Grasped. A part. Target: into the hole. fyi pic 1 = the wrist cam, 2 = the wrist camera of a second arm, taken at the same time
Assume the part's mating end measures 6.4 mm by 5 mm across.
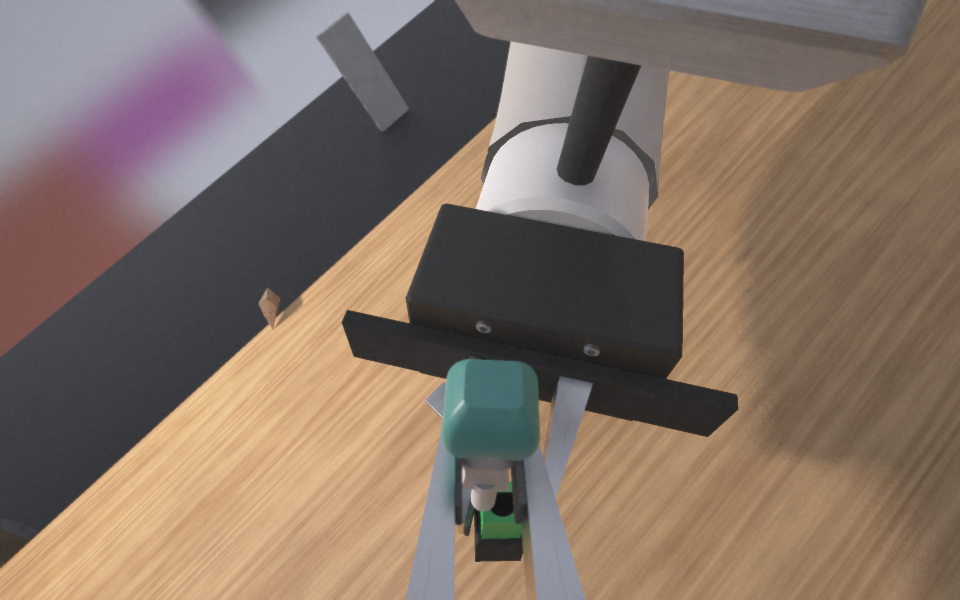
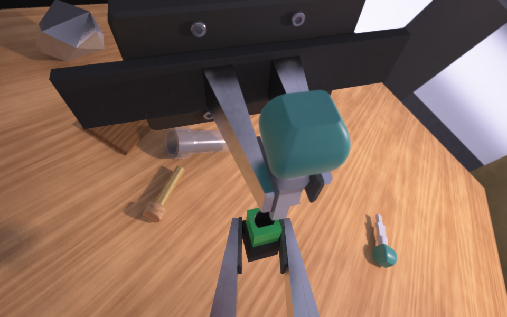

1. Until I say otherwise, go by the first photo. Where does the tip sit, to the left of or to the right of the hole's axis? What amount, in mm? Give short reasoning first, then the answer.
Tip at [483, 499], hole at [502, 501]
Gap along the axis ≈ 1.8 mm
Pushed straight in, it lands at [482, 501]
Its miss has a component of 19.3 px to the left
Scale that way ≈ 3.78 px/mm
Offset = 19.3 / 3.78 = 5.1 mm
So: 5.1 mm left

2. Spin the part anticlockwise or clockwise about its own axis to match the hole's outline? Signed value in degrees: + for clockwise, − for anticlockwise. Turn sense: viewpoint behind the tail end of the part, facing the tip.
-4

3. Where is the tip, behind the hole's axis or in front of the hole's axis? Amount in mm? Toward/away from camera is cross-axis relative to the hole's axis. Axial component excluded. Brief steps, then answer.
The first photo: tip at [483, 499], hole at [502, 501]
The second photo: tip at [277, 215], hole at [264, 219]
Let g be the gap along the axis, d the offset away from the first photo's camera, and s the offset to the right in the first photo
s ≈ -5.1 mm
In the first photo it looks -0.4 mm out along the axis: 0.35 g + 0.94 d + 0.05 s = -0.4
In the second photo it looks 2.9 mm out along the axis: 0.38 g - 0.88 d - 0.3 s = 2.9
Solving: g = 1.7 mm, d = -0.8 mm
So: 0.8 mm in front
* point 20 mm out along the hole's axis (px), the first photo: [507, 470]
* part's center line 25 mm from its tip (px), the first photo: [486, 459]
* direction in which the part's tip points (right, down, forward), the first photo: [-0.03, 0.65, 0.76]
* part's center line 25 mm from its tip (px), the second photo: [287, 182]
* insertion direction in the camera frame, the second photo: [-0.05, 0.56, 0.83]
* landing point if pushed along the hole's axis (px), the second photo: [277, 216]
